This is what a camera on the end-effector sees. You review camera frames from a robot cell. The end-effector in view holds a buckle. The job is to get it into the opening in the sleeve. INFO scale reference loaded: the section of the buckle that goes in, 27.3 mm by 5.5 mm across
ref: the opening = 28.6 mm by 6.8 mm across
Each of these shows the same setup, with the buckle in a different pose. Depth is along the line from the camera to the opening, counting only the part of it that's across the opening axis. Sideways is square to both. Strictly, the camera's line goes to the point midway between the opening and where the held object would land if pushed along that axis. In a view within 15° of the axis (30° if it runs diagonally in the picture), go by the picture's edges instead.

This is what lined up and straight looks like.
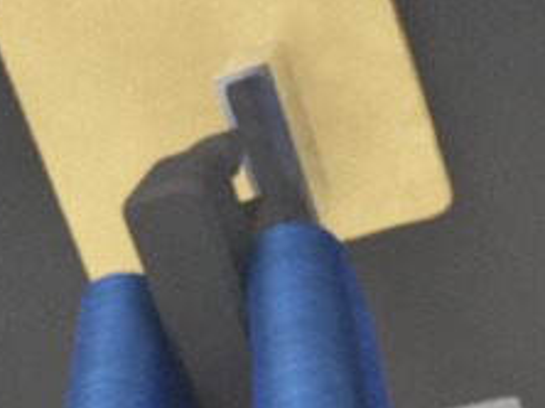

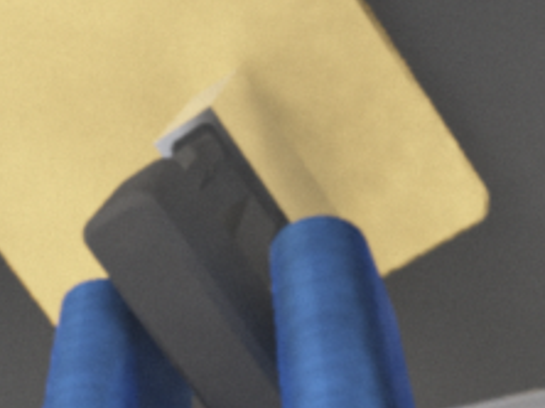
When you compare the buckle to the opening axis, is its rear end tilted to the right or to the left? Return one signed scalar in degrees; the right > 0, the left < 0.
0

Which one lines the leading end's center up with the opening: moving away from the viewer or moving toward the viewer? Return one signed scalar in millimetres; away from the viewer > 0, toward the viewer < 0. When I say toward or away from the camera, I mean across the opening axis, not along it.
0.2

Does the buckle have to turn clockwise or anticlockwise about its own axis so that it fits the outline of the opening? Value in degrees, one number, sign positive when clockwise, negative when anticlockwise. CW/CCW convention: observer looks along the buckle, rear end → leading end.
0

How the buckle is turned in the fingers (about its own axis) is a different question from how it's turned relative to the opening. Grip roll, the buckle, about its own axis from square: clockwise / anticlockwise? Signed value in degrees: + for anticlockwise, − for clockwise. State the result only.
16

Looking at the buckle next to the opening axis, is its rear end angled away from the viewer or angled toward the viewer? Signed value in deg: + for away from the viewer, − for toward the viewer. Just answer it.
0

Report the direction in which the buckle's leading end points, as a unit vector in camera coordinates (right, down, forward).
[0.16, -0.29, 0.94]

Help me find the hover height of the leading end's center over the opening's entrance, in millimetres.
0.2

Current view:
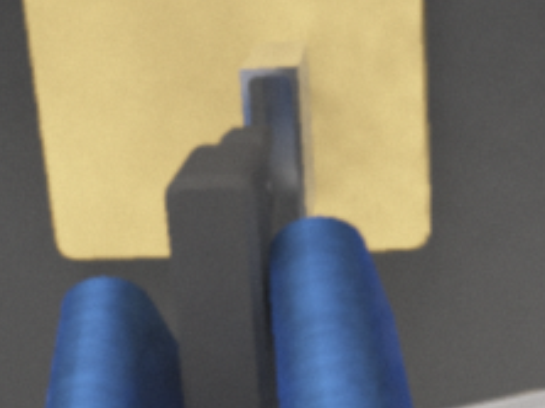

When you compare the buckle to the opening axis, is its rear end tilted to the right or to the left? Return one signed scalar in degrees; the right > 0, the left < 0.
0

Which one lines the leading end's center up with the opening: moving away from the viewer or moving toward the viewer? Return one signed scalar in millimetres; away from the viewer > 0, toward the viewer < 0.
0.2

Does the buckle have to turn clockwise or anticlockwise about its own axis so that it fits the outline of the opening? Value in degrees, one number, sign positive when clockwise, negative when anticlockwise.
0

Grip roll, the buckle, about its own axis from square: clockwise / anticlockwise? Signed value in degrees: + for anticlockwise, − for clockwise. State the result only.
-15

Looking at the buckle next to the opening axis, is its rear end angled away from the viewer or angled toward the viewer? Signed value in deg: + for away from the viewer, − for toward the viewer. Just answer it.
0

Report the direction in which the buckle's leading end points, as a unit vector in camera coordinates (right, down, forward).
[0.16, -0.28, 0.95]

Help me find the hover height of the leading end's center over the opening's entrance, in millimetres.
28.7

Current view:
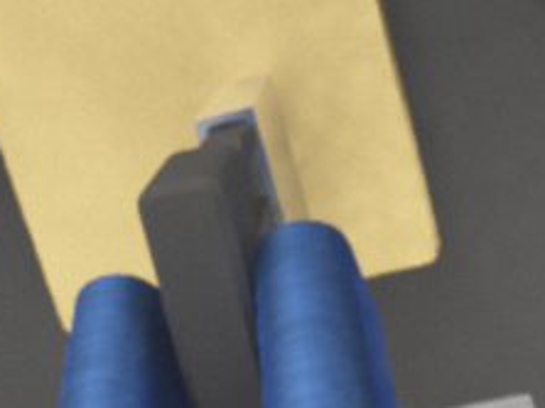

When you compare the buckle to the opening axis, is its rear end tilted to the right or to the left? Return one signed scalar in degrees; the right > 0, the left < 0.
0

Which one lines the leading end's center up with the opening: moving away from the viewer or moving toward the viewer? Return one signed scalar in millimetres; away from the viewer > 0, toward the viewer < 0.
5.5

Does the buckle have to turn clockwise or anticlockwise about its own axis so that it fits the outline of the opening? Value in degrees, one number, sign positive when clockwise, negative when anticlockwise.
-2

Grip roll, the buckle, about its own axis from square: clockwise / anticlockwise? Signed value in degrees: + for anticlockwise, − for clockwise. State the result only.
-5

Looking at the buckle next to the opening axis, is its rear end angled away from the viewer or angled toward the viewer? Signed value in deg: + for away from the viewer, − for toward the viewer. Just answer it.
0

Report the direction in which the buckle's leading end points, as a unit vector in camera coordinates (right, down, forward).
[0.16, -0.28, 0.95]

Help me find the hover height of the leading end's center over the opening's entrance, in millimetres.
18.6

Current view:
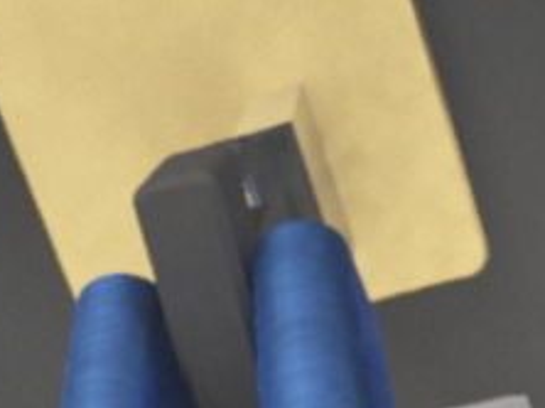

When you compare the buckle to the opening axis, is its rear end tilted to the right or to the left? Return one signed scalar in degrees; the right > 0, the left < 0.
-1

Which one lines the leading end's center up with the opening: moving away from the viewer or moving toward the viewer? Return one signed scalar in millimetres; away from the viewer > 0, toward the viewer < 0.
3.3

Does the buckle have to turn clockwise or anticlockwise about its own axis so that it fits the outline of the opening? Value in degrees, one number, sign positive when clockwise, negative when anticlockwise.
-4

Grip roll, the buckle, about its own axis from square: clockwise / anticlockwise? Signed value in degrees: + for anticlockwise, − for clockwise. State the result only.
-4

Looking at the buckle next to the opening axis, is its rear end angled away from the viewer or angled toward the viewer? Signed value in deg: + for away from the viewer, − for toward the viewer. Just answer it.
-2

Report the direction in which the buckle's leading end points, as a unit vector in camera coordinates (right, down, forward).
[0.17, -0.24, 0.96]

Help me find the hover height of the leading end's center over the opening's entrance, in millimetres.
12.0

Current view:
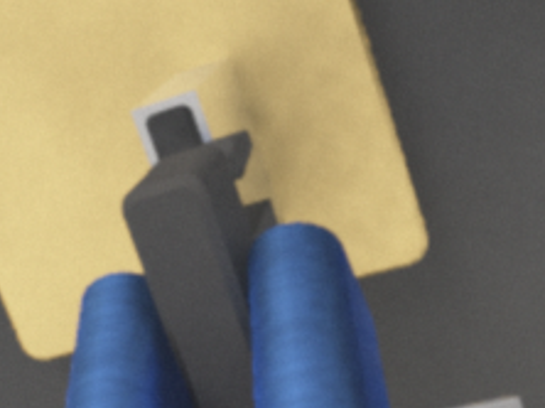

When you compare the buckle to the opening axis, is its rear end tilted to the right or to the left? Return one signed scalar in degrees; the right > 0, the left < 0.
-1

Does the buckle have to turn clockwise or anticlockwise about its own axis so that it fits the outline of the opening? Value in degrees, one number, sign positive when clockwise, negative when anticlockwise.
0

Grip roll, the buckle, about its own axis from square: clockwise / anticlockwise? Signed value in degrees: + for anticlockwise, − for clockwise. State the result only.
0

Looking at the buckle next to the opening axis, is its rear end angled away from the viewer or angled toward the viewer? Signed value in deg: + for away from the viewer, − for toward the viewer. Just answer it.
0

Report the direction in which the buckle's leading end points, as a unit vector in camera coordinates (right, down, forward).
[0.18, -0.27, 0.95]

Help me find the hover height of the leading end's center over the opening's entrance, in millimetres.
2.1
